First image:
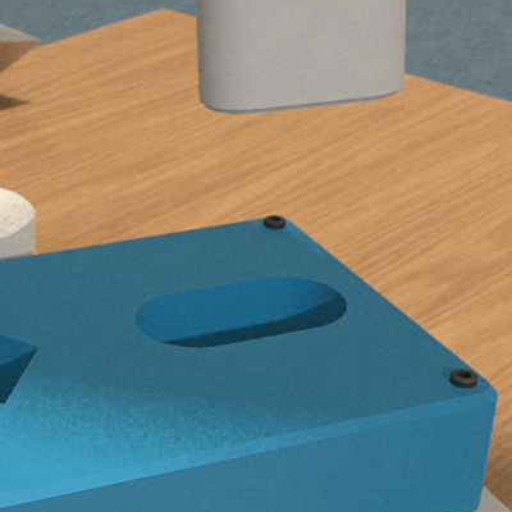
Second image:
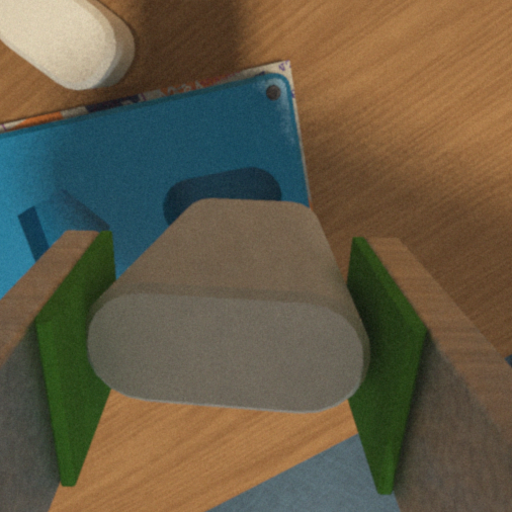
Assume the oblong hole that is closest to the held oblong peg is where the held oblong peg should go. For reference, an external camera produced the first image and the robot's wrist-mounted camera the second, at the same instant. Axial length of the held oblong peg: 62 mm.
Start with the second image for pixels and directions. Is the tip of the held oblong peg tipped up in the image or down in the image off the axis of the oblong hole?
Down
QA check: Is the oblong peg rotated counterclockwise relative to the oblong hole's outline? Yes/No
No
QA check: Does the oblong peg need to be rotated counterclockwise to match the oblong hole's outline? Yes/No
Yes
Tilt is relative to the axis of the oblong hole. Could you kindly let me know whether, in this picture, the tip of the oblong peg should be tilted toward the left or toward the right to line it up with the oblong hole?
The tip should be tilted toward the left.
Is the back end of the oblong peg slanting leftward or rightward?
It slants leftward.
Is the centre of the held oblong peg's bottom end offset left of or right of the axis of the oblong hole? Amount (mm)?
9.1 mm right
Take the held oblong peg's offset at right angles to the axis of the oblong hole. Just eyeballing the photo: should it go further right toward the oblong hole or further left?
It should go further left.
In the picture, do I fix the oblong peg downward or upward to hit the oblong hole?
Fix it downward in the picture.
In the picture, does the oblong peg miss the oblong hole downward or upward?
It misses upward in the picture.
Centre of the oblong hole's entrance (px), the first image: (241, 310)
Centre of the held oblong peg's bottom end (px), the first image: (301, 96)
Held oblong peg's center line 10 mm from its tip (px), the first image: (300, 38)
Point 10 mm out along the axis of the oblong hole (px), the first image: (245, 260)
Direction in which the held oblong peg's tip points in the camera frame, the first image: [0.08, 0.91, 0.42]
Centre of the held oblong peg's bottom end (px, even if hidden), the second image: (249, 231)
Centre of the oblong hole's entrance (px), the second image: (221, 204)
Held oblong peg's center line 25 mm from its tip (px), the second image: (243, 260)
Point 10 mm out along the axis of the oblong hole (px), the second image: (220, 212)
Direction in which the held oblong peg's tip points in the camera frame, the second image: [0.09, -0.26, 0.96]
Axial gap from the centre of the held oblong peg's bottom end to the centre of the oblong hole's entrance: 38.7 mm
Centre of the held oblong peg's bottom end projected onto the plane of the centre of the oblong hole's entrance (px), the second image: (249, 193)
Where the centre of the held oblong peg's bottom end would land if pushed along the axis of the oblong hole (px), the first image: (284, 297)
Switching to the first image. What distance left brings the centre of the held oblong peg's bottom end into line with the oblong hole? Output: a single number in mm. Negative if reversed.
7.5
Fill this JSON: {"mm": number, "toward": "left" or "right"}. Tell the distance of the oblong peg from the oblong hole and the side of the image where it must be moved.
{"mm": 7.5, "toward": "left"}
